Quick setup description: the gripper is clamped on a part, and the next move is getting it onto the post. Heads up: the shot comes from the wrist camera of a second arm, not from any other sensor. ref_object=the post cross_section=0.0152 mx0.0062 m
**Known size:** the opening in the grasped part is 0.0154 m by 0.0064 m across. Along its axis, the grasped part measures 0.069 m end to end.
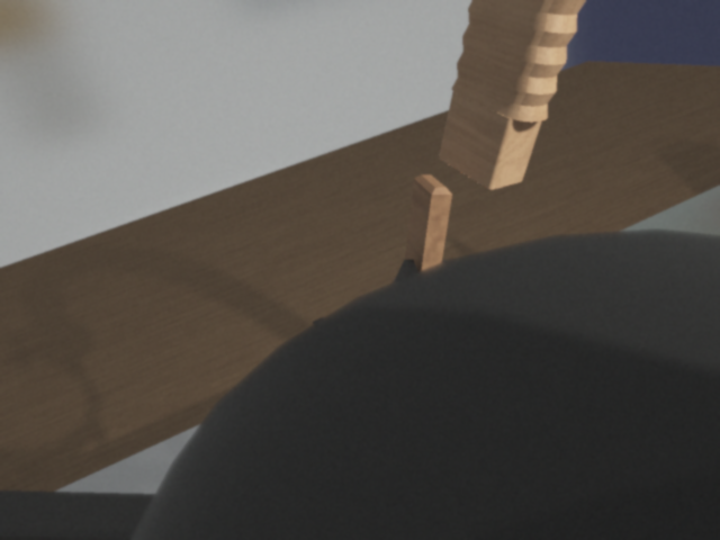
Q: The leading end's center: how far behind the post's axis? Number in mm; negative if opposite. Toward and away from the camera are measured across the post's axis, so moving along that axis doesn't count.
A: +8.3
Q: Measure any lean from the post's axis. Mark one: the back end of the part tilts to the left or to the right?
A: right
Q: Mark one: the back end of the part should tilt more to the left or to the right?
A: left
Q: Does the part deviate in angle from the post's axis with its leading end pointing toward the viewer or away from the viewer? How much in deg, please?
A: away, 9°
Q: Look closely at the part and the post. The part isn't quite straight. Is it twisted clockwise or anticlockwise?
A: anticlockwise
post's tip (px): (433, 180)
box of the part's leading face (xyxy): [437, 151, 523, 191]
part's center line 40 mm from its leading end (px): (517, 25)
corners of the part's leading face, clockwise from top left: (437, 158), (469, 151), (523, 182), (489, 191)
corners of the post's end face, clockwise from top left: (421, 174), (430, 174), (445, 187), (435, 187)
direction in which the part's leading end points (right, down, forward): [-0.09, 0.79, 0.60]
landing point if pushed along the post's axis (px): (477, 178)
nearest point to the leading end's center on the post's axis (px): (434, 172)
